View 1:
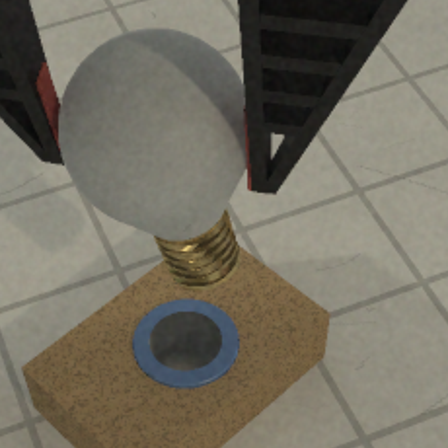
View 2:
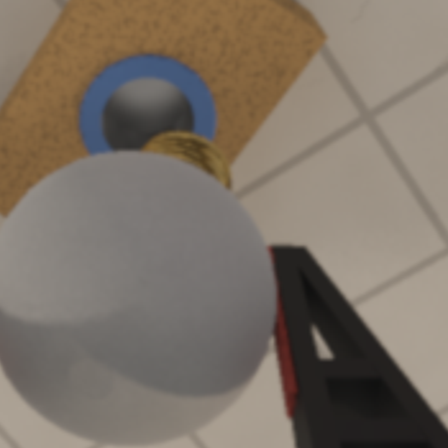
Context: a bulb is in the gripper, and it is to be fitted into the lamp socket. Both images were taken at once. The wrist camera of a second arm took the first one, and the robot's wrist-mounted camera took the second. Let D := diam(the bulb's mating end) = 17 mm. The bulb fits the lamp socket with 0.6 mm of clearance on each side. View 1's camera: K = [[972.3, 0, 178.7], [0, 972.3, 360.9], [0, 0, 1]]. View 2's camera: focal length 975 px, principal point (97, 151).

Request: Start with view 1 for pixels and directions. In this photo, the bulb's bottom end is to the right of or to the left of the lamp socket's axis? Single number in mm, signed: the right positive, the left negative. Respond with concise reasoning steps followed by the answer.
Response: Leading end at (205, 264), lamp socket at (185, 340)
Gap along the axis ≈ 28.8 mm
Pushed straight in, it lands at (208, 338)
Its miss has a component of 22.5 px to the right
Scale that way ≈ 4.03 px/mm
Offset = 22.5 / 4.03 = 5.6 mm
Final answer: 5.6
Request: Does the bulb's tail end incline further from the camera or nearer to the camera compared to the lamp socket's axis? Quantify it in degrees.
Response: further, 4°
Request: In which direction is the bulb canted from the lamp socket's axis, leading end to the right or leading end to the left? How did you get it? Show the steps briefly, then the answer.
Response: Leading end at (205, 264)
50 mm back along its center line: (138, 84)
If it were straight, that would be at (199, 86)
The difference has a component of 60.3 px to the left
At about 5.48 px/mm, that's 60.3 / 5.48 = 11.0 mm
Its tail end leans asin(11.0 / 50) = 13° that way, so its leading end points to the right
Final answer: right
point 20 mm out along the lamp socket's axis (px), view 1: (182, 290)
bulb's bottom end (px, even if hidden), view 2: (183, 176)
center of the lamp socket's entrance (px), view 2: (147, 122)
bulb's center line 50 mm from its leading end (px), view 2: (108, 342)
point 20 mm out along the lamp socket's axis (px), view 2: (149, 163)
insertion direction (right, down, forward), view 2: [0.03, -0.39, 0.92]
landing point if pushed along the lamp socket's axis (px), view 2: (175, 114)
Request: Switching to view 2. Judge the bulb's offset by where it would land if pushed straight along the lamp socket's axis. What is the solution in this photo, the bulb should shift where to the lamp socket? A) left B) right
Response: A
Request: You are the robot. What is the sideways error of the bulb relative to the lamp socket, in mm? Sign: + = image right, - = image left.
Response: +5.5 mm
